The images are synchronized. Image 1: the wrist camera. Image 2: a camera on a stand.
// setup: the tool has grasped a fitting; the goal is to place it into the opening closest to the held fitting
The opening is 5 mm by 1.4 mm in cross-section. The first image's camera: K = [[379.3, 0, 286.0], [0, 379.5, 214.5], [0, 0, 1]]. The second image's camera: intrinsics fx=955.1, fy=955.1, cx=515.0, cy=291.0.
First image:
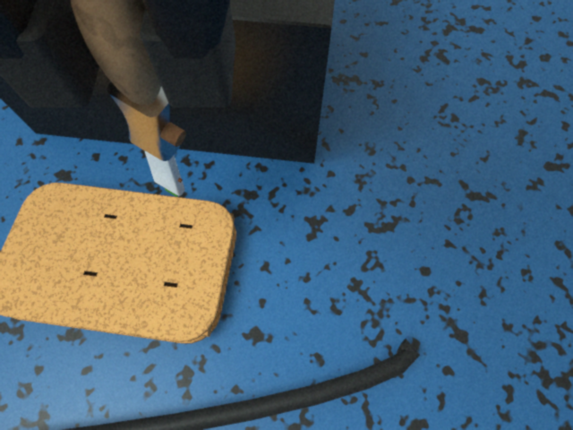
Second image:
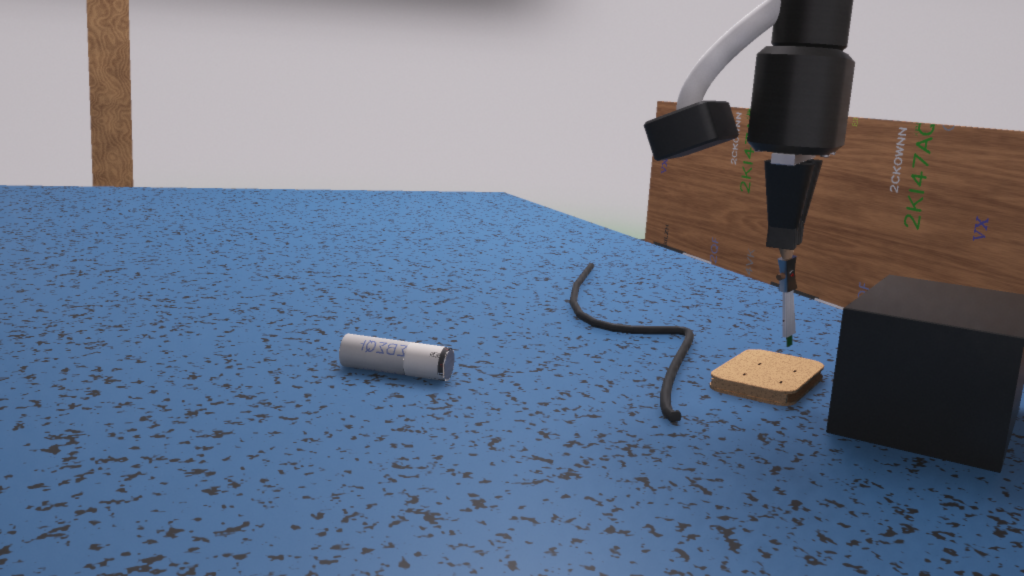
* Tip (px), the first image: (172, 192)
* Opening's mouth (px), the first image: (186, 226)
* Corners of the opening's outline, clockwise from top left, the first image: (180, 223), (192, 225), (191, 228), (179, 227)
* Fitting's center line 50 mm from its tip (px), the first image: (146, 113)
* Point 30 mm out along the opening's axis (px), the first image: (163, 191)
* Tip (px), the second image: (789, 345)
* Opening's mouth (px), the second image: (781, 382)
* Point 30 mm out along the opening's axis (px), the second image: (786, 336)
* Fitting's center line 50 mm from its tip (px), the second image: (787, 269)
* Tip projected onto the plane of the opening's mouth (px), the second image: (784, 383)
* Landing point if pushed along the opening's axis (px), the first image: (189, 220)
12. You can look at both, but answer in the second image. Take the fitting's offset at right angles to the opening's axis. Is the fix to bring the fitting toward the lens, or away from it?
Away from the lens, 1.2 mm.
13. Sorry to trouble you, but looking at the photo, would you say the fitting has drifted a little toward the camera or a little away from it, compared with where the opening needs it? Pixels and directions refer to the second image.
toward
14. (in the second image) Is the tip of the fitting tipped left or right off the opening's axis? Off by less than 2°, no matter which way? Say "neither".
Right
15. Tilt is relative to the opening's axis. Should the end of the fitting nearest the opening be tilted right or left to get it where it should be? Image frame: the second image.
left
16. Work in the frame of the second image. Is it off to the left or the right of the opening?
right
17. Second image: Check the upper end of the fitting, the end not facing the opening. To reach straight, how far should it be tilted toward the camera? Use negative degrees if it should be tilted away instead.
-9.2°
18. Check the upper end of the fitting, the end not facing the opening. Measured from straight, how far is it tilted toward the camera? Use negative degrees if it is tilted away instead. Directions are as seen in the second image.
9.2°
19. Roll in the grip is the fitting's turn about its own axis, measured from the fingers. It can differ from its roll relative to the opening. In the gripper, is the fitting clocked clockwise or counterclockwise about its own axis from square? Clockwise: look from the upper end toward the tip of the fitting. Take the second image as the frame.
Clockwise
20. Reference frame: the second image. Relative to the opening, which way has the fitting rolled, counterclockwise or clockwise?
Clockwise
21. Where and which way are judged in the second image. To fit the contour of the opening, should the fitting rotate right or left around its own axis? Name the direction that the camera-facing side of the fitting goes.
Right
